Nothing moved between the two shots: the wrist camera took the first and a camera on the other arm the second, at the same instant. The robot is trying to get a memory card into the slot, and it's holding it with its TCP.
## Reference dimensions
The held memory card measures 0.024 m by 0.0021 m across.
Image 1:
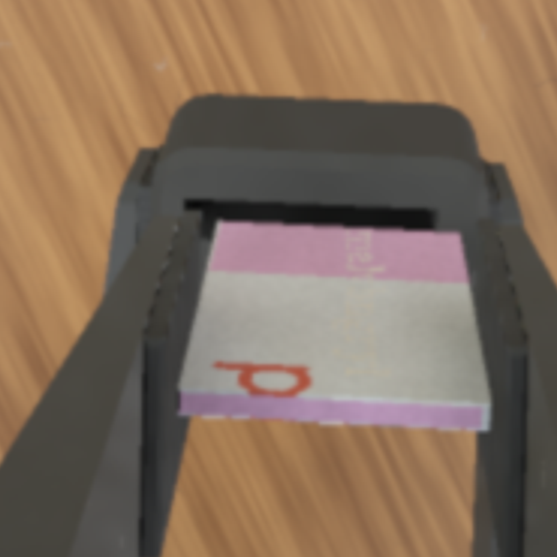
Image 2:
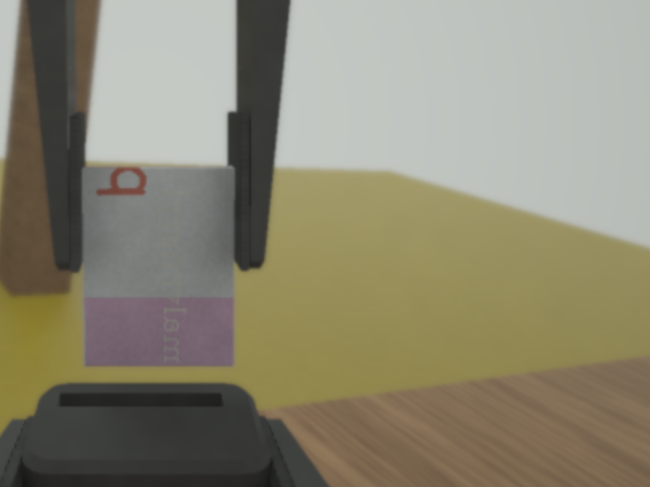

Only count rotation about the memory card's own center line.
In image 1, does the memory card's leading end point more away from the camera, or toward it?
away
